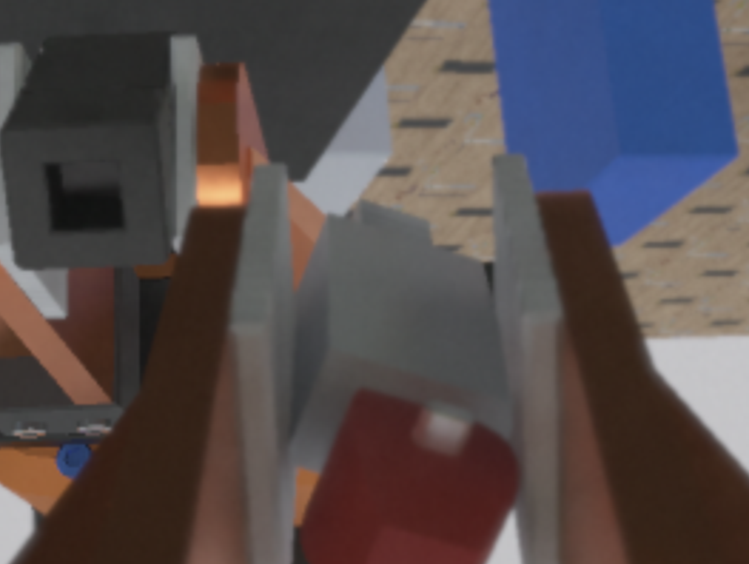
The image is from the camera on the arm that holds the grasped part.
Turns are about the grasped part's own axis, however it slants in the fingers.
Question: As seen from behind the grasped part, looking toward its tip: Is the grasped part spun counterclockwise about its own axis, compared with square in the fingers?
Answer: No
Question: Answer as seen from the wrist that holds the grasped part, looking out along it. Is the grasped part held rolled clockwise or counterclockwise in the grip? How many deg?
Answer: 23° clockwise
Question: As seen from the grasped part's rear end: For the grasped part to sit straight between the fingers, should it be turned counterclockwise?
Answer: Yes
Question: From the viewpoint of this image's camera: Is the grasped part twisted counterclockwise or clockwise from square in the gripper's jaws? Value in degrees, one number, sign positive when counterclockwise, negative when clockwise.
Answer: -23
